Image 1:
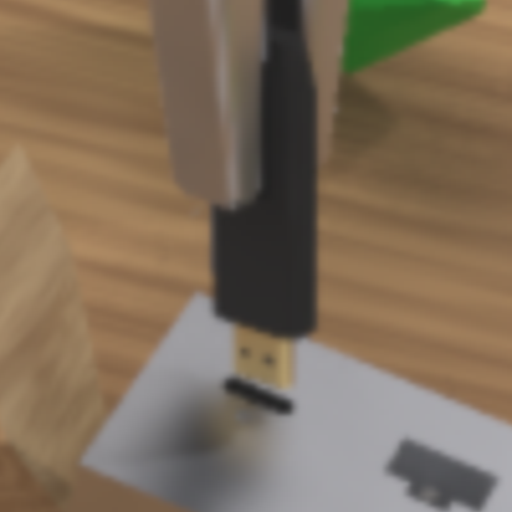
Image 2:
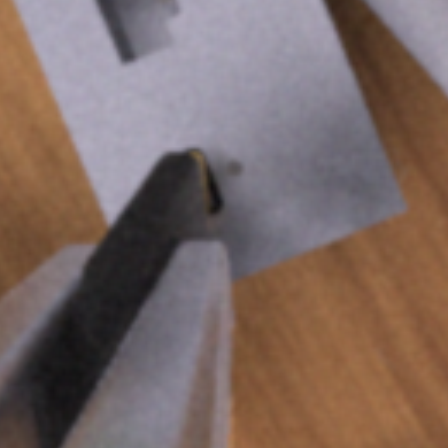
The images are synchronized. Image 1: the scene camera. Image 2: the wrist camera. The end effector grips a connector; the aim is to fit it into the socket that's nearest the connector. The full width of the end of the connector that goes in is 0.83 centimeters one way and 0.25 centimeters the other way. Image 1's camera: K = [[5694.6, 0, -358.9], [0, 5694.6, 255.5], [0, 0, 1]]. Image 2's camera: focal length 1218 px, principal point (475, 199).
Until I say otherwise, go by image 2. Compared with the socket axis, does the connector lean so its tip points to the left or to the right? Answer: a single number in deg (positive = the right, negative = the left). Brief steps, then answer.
Tip at (197, 182)
30 mm back along its center line: (135, 287)
If it were straight, that would be at (158, 183)
The difference has a component of 26.8 px to the left
At about 10.18 px/mm, that's 26.8 / 10.18 = 2.6 mm
Its tail end leans asin(2.6 / 30) = 5° that way, so its tip points to the right
Answer: 5

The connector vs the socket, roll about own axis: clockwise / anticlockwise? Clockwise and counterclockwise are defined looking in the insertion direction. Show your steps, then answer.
Across its tip, its midline runs from (187, 182) to (207, 182)
Matched to the socket, that would run from (188, 186) to (206, 179)
So it's rolled about 20° clockwise
Answer: Clockwise

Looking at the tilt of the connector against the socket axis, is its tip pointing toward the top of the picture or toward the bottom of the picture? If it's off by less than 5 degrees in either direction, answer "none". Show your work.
Tip at (197, 182)
30 mm back along its center line: (135, 287)
If it were straight, that would be at (158, 183)
The difference has a component of 104.5 px toward the bottom of the picture
At about 9.95 px/mm, that's 104.5 / 9.95 = 10.5 mm
Its tail end leans asin(10.5 / 30) = 20° that way, so its tip points toward the top of the picture
Answer: Up

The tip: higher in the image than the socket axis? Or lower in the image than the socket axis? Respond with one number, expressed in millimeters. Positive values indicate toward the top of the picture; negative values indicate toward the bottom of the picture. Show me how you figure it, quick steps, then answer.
Tip at (197, 182), socket at (201, 181)
Gap along the axis ≈ 2.5 mm
Pushed straight in, it lands at (199, 182)
Its miss has a component of 1.0 px toward the bottom of the picture
Scale that way ≈ 7.93 px/mm
Offset = 1.0 / 7.93 = 0.1 mm
Answer: -0.1
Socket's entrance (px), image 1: (258, 396)
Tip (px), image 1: (263, 379)
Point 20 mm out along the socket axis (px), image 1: (293, 268)
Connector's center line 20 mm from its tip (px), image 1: (263, 219)
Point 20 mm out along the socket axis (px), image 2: (179, 182)
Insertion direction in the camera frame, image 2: [-0.10, -0.02, 1.00]
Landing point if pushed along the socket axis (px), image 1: (259, 394)
